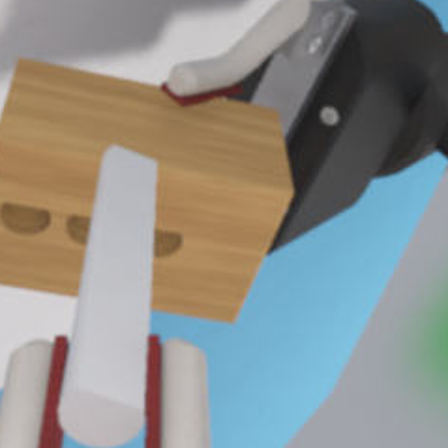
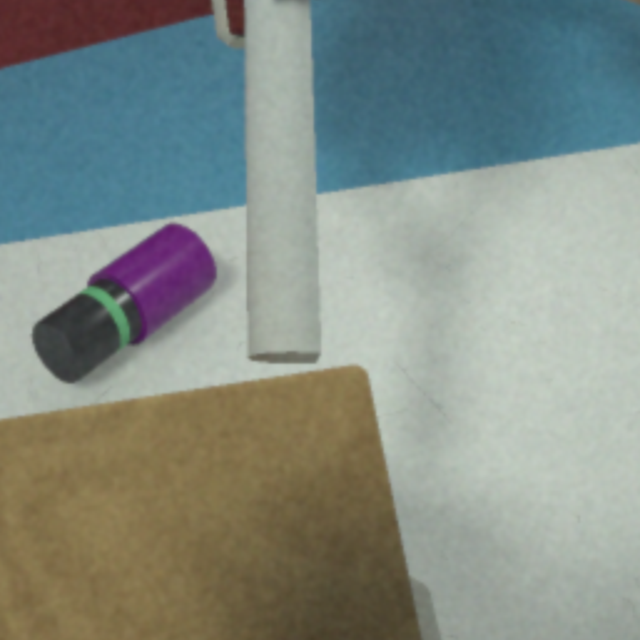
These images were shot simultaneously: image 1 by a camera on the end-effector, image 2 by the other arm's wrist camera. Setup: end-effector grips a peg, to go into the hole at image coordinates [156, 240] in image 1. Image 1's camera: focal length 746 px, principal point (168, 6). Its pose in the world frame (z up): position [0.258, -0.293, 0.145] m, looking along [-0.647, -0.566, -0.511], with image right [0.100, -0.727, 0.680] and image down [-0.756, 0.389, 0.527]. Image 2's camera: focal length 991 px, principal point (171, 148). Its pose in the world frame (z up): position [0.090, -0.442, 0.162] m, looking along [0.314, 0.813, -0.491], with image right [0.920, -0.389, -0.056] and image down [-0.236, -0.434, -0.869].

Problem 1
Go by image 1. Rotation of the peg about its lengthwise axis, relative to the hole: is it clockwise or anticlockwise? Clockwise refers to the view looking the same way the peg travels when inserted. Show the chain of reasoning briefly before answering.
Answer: Across its tip, its midline runs from (103, 155) to (154, 175)
Matched to the hole, that would run from (102, 159) to (155, 171)
So it's rolled about 10° clockwise
Answer: clockwise

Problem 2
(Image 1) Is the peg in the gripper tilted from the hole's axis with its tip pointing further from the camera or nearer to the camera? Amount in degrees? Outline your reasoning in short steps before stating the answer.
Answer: Tip at (129, 165)
50 mm back along its center line: (107, 363)
If it were straight, that would be at (111, 407)
The difference has a component of 38.6 px nearer to the camera
At about 4.27 px/mm, that's 38.6 / 4.27 = 9.0 mm
Its back end leans asin(9.0 / 50) = 10° that way, so its tip points further from the camera
Answer: further, 10°

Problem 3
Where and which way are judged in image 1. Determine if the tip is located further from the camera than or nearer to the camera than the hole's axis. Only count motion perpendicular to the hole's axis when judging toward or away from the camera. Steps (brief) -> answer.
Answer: Image 1: tip at (129, 165), hole at (156, 240)
Image 2: tip at (292, 358), hole at (117, 408)
Let g be the gap along the axis, d the offset away from image 1's camera, and s the offset to the right in image 1
s ≈ -6.6 mm
In image 1 it looks -14.2 mm out along the axis: 0.74 g + 0.67 d + 0.02 s = -14.2
In image 2 it looks 22.1 mm across the axis (right is positive): -0.97 d + 0.24 s = 22.1
Solving: g = 3.1 mm, d = -24.4 mm
Answer: nearer

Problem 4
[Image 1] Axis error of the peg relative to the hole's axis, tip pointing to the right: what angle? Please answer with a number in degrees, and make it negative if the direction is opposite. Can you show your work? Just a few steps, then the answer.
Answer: Tip at (129, 165)
50 mm back along its center line: (107, 363)
If it were straight, that would be at (111, 407)
The difference has a component of 5.0 px to the left
At about 7.11 px/mm, that's 5.0 / 7.11 = 0.7 mm
Its back end leans asin(0.7 / 50) = 1° that way, so its tip points to the right
Answer: 1
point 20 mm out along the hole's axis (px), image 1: (154, 319)
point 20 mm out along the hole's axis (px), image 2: (93, 228)
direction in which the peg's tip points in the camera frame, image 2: [-0.02, 0.94, -0.33]
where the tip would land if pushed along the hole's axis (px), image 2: (297, 383)
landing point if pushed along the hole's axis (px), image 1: (129, 155)

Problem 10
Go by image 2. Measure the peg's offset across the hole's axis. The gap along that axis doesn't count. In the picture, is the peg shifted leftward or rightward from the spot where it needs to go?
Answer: It's shifted rightward.

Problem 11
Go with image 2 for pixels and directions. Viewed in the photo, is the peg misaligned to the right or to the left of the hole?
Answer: Right
